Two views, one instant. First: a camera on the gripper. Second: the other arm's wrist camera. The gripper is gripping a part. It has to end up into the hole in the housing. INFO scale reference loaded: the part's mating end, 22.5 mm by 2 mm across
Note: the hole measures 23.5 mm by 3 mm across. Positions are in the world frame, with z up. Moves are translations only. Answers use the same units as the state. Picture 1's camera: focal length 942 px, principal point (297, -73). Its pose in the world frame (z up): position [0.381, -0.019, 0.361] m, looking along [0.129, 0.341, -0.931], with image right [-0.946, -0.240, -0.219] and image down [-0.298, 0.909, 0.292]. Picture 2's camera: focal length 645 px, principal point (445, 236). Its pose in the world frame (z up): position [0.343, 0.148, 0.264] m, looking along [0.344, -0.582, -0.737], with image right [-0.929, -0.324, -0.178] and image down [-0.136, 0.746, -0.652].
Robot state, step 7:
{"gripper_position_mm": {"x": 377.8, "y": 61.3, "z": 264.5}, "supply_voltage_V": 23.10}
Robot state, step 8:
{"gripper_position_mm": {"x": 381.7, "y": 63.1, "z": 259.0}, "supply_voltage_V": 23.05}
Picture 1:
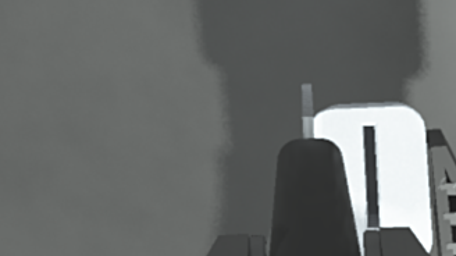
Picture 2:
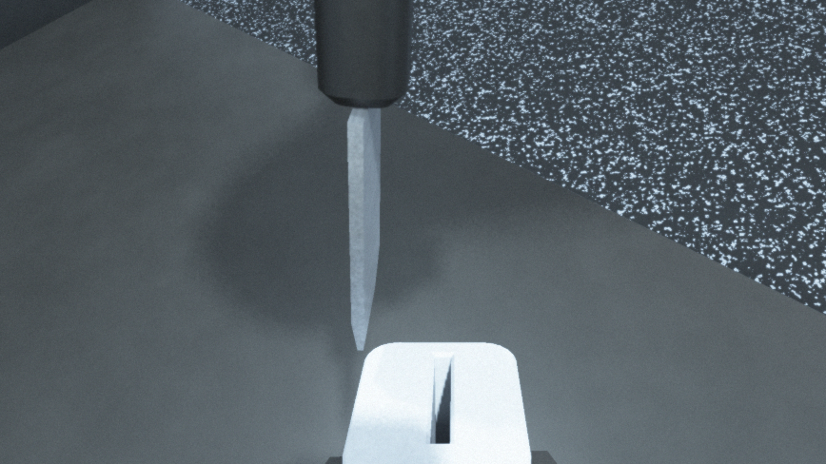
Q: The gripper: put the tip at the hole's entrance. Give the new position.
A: {"x": 364.7, "y": 72.4, "z": 255.5}
